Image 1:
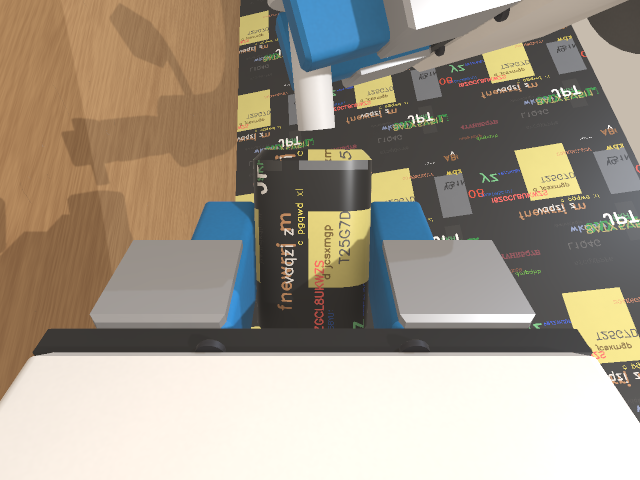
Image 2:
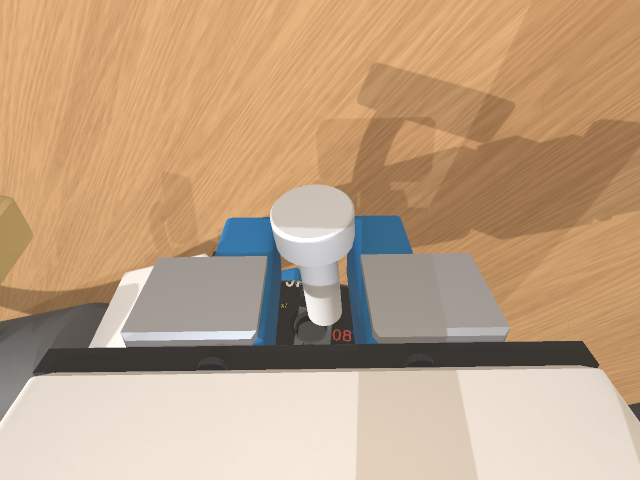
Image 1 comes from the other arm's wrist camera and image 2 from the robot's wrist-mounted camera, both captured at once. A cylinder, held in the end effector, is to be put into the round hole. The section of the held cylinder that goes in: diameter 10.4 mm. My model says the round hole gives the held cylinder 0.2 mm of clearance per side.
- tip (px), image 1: [316, 129]
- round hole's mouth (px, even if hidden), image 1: [322, 150]
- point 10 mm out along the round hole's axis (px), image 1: [322, 112]
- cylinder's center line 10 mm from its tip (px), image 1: [313, 91]
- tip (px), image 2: [324, 311]
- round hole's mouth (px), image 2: [310, 323]
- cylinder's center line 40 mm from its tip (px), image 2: [312, 213]
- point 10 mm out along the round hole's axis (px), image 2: [310, 307]
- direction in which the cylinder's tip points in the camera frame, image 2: [0.10, 0.71, 0.70]
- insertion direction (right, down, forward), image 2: [0.01, 0.64, 0.77]
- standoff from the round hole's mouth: 6 mm
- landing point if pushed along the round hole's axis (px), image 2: [324, 320]
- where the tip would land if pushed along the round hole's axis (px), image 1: [316, 150]

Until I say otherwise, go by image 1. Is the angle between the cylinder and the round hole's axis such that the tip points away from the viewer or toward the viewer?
away

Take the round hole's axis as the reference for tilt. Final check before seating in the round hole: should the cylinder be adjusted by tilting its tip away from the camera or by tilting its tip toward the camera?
It should be adjusted by tilting its tip 5.6° toward the camera.

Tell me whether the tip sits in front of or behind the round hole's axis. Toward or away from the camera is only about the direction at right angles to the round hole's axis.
behind

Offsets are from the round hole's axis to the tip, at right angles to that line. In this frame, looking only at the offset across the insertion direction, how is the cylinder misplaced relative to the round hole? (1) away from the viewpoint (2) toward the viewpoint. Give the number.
1

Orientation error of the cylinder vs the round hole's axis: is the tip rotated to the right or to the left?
right

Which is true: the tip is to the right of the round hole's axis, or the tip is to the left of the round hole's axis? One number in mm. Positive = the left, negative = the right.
+2

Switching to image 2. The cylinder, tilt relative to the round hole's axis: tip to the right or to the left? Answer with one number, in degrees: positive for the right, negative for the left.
+4.9
